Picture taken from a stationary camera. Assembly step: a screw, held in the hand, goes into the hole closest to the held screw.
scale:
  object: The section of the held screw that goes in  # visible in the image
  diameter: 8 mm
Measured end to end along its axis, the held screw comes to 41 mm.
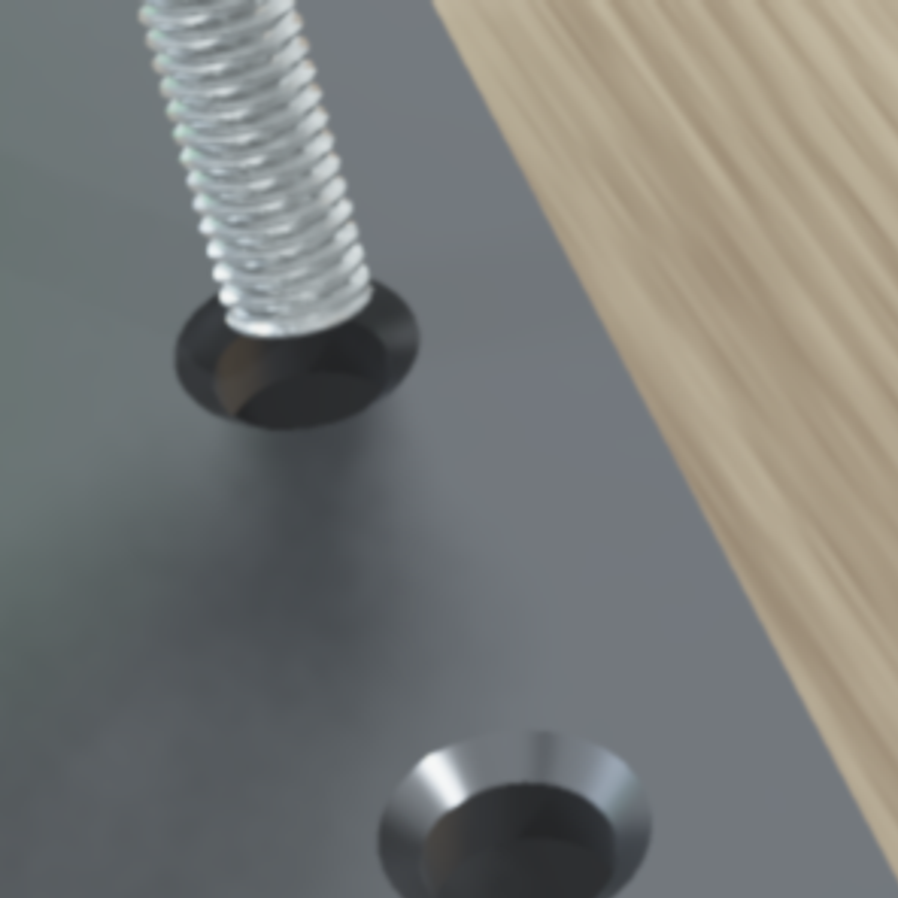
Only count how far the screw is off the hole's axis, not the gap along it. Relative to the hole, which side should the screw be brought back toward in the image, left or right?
Left

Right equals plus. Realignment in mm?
-1 mm

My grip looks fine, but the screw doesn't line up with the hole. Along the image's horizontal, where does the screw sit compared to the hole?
To the right of it.

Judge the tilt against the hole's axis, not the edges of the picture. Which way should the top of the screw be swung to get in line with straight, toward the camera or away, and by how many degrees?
Toward the camera, 18.2°

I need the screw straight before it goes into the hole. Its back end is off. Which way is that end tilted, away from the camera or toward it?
Away from the camera.

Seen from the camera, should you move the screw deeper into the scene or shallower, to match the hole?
Shallower

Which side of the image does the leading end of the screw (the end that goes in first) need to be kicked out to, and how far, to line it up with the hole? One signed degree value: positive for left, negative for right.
3.7°

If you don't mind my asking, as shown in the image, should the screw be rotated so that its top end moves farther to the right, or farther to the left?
Its top end should move 3.7° farther to the right.

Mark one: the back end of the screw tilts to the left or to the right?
left
